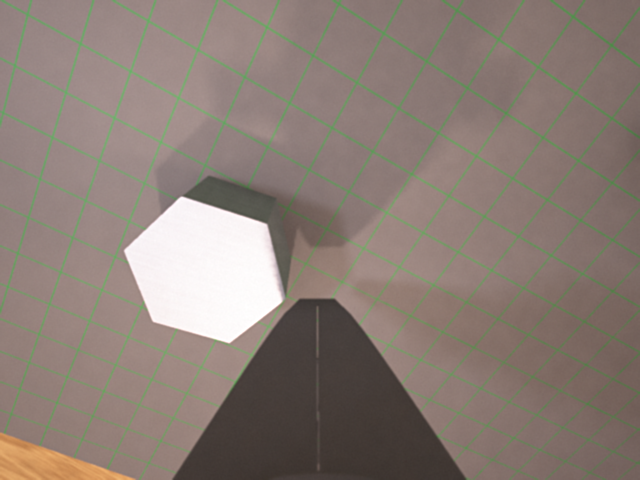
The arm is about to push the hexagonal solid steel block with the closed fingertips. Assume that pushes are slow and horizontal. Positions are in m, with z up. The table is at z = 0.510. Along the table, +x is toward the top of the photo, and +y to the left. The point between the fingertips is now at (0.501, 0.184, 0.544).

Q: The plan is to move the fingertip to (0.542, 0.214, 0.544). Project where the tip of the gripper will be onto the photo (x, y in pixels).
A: (246, 223)

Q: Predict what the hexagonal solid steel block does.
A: It slides, and turns counterclockwise by about 45° (seen from above).

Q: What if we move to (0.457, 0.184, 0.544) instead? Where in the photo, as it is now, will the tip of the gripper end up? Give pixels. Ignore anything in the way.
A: (317, 379)
